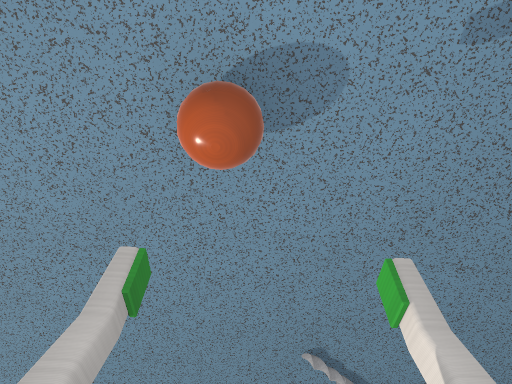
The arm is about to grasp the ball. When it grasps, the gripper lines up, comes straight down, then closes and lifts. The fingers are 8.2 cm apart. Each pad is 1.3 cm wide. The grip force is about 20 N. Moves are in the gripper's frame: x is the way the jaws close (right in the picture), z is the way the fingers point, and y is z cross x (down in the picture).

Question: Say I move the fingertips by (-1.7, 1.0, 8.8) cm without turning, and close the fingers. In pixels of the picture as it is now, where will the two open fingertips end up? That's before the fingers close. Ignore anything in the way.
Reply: (165, 158) and (305, 164)

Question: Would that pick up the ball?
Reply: No.
